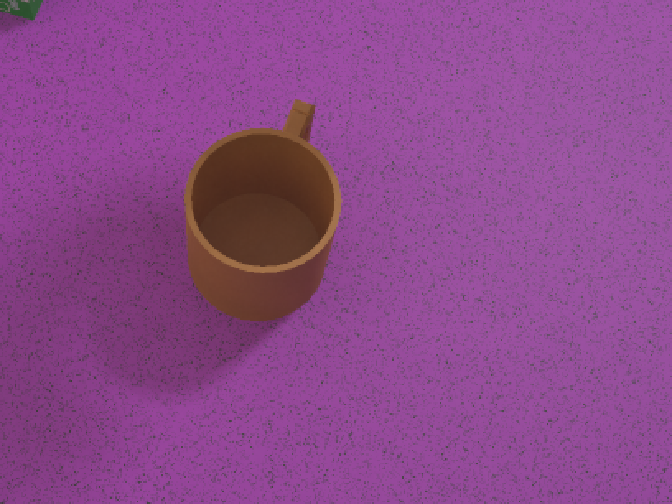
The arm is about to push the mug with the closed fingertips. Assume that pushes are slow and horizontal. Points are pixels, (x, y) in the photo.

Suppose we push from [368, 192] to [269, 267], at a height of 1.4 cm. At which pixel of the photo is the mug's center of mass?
[263, 223]

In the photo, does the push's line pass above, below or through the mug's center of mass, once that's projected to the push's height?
Below it

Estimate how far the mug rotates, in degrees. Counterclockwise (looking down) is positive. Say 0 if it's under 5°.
-36
